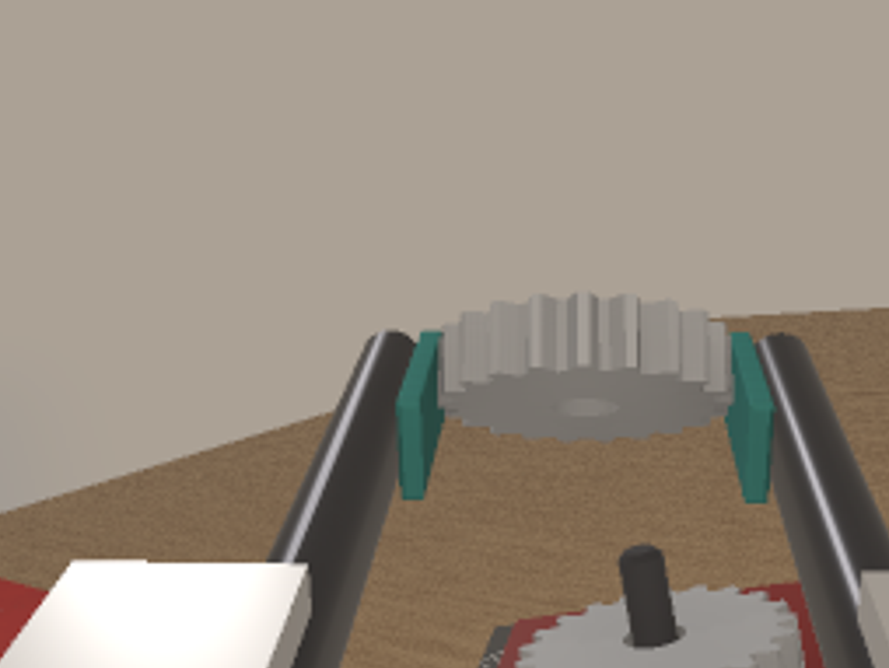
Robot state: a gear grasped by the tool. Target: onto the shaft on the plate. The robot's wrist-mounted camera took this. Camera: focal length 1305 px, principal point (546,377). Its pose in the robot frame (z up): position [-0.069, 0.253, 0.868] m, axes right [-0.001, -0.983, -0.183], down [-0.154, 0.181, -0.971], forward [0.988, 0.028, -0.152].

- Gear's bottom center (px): (584,407)
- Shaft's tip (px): (639,549)
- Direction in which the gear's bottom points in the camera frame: [-0.01, 0.96, -0.28]
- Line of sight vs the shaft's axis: 73.2°
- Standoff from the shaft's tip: 17.3 mm
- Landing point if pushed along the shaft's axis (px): (612,558)
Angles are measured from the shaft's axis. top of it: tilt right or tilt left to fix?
left
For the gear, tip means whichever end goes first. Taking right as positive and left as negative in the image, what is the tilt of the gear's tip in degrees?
-9.6°
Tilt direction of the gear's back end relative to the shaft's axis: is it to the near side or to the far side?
Far side
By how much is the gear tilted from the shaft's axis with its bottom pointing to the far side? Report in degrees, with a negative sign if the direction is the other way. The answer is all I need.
-25.7
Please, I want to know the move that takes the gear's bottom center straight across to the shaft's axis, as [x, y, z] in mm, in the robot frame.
[1.7, -3.1, 0.0]
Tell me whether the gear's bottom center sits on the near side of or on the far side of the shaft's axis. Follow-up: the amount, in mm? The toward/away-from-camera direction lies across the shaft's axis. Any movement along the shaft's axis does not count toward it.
1.8 mm to the near side
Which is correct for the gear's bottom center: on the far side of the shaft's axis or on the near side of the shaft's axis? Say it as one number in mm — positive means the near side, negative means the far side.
1.8
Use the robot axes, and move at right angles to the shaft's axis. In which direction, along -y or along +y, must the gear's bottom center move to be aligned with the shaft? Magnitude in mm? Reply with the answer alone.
3.1 mm -y
